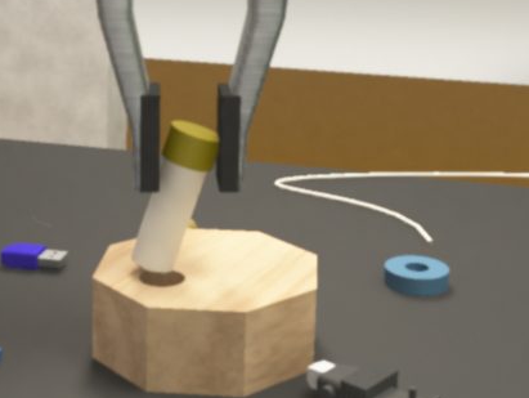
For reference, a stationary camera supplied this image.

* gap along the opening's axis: 2.6 mm
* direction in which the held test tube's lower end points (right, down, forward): [-0.33, 0.93, 0.15]
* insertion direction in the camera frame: [-0.03, 0.98, 0.18]
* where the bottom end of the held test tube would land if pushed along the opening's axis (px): (151, 270)
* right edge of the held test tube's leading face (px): (170, 269)
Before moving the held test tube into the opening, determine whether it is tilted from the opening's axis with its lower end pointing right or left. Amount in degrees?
18° left
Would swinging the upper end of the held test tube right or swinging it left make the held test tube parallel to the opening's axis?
left
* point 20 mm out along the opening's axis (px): (162, 231)
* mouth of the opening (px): (162, 278)
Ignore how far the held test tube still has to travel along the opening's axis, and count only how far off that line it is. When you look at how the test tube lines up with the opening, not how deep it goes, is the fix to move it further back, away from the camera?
No
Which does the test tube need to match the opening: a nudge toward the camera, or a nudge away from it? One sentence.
It needs a nudge toward the camera.
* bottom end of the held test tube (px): (151, 264)
